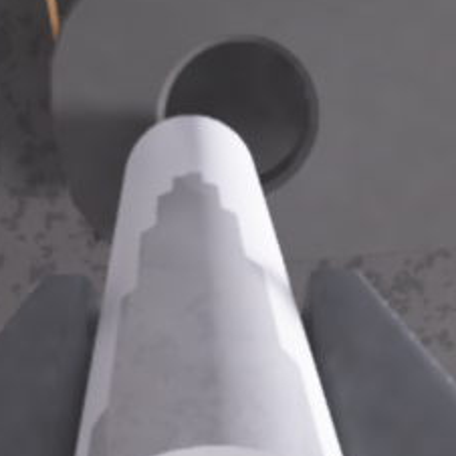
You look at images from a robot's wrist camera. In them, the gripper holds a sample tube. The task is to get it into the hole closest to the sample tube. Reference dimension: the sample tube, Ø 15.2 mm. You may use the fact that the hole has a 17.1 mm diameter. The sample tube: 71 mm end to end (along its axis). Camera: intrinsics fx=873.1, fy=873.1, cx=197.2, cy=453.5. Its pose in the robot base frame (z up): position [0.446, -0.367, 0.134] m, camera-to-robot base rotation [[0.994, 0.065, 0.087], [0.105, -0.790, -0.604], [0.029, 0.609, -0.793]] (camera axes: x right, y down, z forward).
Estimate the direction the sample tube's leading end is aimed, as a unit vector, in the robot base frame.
[0.01, -0.09, -1.00]
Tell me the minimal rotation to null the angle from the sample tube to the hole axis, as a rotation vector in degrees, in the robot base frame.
[5, 1, 0]
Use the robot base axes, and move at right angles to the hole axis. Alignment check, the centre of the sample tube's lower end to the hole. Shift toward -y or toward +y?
+y
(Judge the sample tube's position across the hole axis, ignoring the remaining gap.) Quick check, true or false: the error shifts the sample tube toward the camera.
False
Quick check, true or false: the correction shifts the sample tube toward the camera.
True
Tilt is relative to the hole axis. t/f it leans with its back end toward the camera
true
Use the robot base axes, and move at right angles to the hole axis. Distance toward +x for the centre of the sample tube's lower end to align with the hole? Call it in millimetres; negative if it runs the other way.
5.0
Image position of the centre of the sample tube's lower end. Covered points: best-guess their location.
x=189, y=181
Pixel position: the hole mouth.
x=237, y=122
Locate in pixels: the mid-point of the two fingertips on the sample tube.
x=200, y=313
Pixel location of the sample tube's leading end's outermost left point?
x=132, y=190
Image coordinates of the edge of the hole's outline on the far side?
x=245, y=193
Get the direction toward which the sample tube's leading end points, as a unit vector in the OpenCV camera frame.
[-0.02, -0.53, 0.84]
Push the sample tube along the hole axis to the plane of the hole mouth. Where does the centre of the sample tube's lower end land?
x=189, y=173
